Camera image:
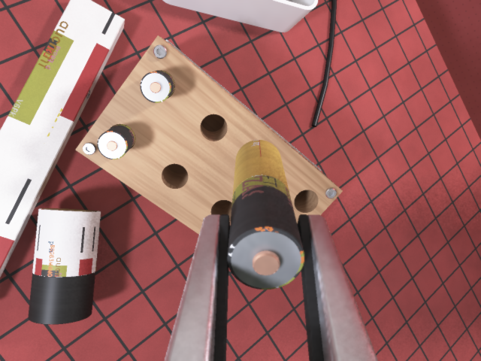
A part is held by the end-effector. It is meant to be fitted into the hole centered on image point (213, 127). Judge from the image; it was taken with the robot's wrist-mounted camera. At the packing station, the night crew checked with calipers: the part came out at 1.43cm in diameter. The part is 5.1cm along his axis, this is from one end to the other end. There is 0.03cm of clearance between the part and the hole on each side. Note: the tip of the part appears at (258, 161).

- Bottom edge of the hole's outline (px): (214, 141)
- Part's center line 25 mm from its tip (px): (261, 198)
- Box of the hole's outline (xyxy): [200, 114, 227, 141]
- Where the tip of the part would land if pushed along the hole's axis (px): (235, 120)
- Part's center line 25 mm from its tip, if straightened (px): (273, 187)

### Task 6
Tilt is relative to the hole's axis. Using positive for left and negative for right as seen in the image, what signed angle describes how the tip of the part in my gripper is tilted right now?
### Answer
-7°

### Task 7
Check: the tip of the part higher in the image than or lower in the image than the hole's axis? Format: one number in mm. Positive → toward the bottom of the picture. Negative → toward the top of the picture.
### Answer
-4

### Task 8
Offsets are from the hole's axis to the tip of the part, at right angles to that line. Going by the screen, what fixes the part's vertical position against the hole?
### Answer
Bring it lower

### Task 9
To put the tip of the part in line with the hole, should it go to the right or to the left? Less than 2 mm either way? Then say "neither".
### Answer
Left

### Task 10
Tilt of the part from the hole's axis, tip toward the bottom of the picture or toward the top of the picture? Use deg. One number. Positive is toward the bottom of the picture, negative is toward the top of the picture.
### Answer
-7

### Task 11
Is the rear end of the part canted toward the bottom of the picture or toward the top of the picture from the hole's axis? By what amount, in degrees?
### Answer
7° down
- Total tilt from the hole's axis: 9°
